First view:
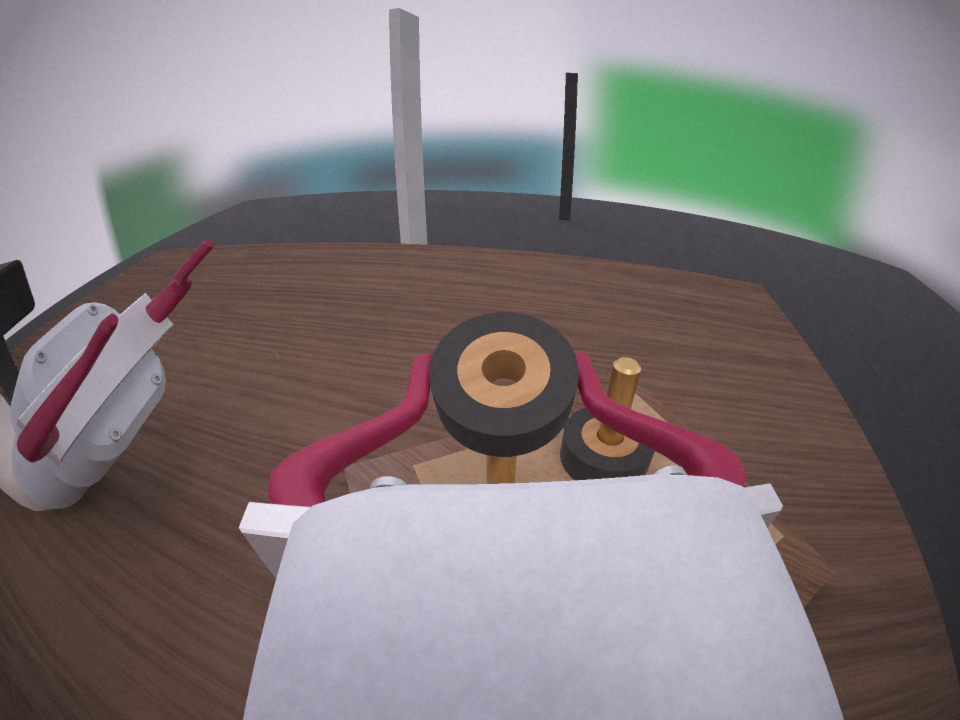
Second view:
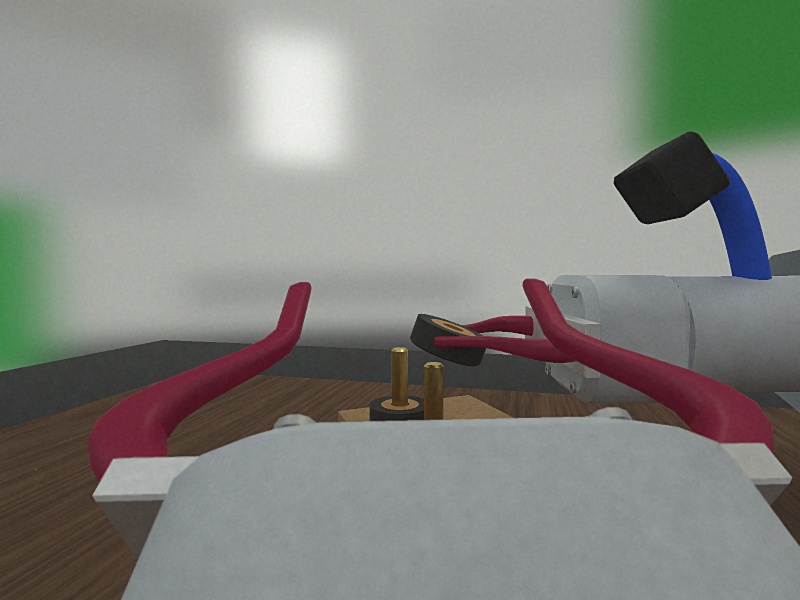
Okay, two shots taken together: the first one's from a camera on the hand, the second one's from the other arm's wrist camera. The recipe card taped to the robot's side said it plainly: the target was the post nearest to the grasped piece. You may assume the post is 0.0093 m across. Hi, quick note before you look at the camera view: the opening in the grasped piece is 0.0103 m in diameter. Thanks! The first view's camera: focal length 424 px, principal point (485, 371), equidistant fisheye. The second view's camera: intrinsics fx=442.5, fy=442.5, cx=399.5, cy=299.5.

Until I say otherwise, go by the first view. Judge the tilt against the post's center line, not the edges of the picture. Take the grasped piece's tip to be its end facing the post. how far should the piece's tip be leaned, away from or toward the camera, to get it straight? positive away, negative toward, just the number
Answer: -20°

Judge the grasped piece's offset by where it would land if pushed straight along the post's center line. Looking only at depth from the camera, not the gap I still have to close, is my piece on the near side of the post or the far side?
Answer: It's on the near side.
